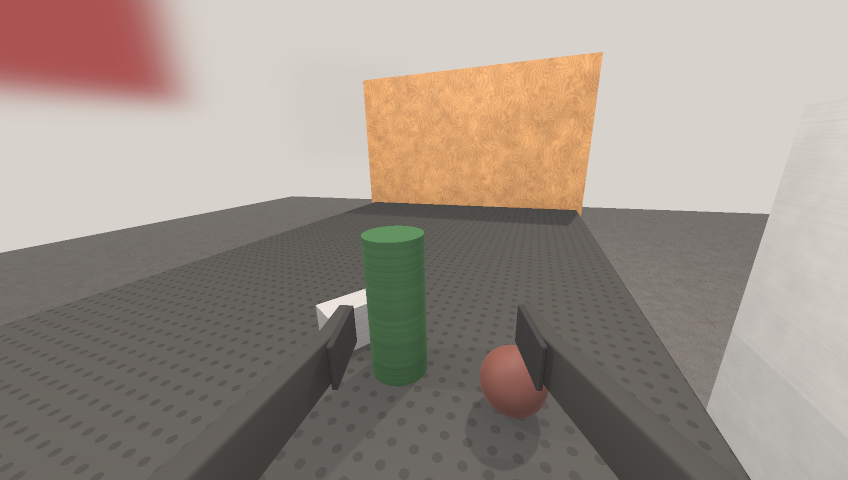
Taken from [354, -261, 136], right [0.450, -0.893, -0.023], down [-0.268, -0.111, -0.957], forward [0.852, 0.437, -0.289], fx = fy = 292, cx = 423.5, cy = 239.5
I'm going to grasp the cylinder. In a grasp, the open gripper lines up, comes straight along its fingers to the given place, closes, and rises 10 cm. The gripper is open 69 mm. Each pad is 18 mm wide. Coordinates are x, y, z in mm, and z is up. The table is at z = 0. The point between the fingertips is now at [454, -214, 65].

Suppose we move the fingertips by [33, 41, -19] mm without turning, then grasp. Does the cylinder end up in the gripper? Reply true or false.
true

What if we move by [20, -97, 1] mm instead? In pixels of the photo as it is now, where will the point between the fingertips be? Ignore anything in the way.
[715, 355]

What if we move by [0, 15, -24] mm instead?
[407, 359]
